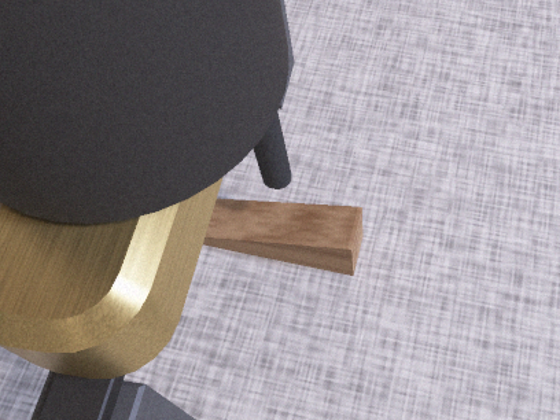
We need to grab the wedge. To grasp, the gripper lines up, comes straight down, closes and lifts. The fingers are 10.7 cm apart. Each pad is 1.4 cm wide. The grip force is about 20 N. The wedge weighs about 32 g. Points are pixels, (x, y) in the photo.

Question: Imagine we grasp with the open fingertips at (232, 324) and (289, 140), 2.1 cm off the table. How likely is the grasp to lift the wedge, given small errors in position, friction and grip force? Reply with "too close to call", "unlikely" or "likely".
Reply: too close to call
